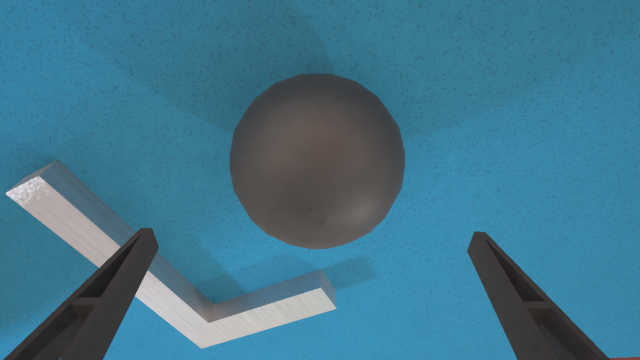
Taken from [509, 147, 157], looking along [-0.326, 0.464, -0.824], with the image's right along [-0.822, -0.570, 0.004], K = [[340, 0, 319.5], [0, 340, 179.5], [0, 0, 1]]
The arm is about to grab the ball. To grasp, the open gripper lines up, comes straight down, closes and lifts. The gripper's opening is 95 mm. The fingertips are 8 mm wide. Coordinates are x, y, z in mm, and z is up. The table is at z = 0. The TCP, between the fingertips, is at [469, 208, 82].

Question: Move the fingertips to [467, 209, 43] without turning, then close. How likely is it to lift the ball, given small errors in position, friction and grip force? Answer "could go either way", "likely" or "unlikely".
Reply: likely

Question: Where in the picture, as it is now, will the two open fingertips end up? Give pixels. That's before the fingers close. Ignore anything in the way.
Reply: [197, 171] and [434, 175]

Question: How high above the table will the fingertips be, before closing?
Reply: 43 mm
